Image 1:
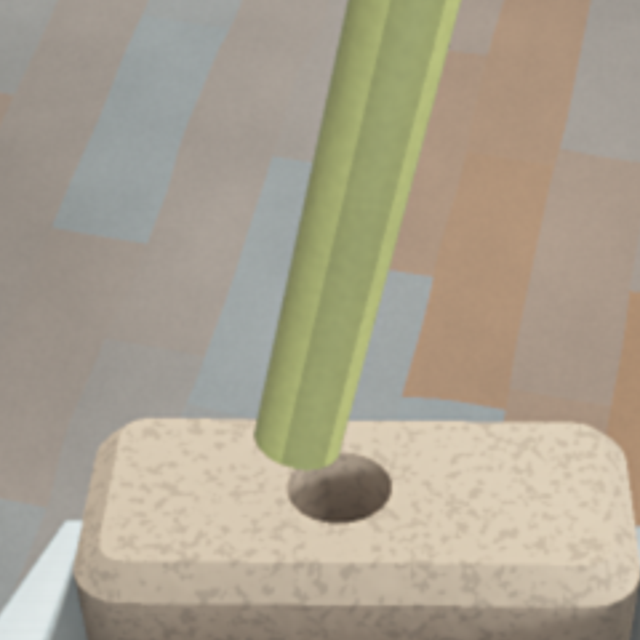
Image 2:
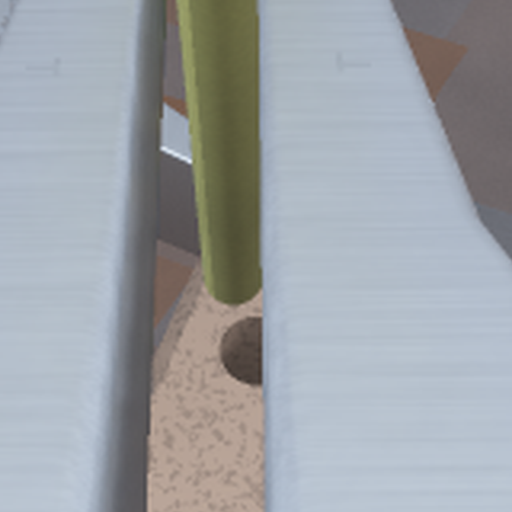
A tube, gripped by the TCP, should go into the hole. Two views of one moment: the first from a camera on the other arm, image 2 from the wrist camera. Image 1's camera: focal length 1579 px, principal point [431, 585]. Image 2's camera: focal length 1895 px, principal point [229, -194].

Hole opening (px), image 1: [339, 487]
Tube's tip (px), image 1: [297, 440]
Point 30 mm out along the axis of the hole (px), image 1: [329, 159]
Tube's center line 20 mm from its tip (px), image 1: [352, 212]
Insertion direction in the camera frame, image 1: [-0.02, 0.69, 0.72]
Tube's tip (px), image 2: [233, 275]
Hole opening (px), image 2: [258, 350]
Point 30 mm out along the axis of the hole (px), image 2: [267, 194]
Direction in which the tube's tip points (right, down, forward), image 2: [0.02, 0.55, 0.84]
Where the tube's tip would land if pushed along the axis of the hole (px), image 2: [232, 317]
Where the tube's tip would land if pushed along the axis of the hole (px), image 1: [301, 522]

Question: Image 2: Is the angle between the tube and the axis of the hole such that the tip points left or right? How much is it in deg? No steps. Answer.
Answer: 2° right

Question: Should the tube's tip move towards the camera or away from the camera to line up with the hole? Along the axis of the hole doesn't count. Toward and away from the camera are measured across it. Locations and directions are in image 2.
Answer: Towards

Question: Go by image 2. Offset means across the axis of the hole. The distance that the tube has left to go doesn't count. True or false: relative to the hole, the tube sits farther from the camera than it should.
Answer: True

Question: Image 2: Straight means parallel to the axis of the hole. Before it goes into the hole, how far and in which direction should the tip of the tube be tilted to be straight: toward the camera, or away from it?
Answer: 13° toward the camera

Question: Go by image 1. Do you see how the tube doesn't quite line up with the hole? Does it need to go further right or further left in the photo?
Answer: It needs to go further right.

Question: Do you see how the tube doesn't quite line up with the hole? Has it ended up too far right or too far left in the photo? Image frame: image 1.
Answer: It's ended up too far left.
